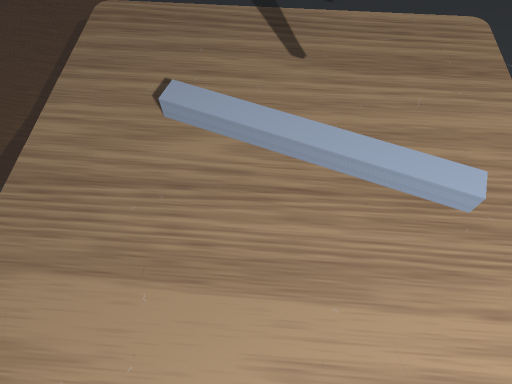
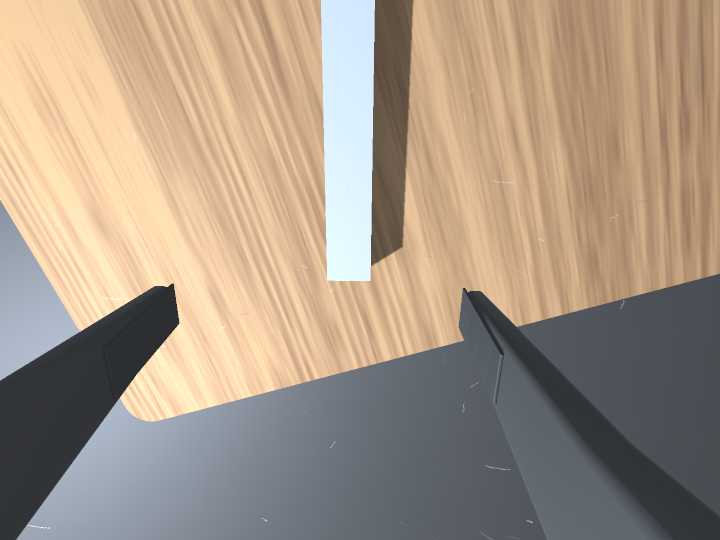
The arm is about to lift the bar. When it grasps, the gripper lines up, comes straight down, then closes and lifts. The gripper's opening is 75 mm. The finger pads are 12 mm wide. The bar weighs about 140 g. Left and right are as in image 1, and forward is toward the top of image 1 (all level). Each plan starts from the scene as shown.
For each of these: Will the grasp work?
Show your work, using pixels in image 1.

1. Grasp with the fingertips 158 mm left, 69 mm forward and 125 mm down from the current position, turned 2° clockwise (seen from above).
Open fingertips: (198, 130) and (238, 71)
Their height above the table: 28 mm
Way in: clear.
Between the pads: nothing. They close 5 mm short of it.
Answer: No

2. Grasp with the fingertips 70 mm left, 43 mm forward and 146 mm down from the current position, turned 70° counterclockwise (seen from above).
Open fingertips: (288, 117) and (359, 163)
Their height above the table: 7 mm
Way in: a finger hits the bar at (368, 148).
Answer: No

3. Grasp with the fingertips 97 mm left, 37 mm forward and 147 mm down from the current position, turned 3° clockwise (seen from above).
Open fingertips: (273, 179) and (307, 116)
Their height above the table: 6 mm
Way in: clear.
The fingers overlap it by 17 mm from their tips.
Width at the pads: 25 mm
Once gripped, the pads press on it about 5° from head-on.
Weight: about 140 g
Center of mass: (310, 141), 14 mm horizontally from the middle of where it's gripped
The pads can hold that.
Answer: Yes
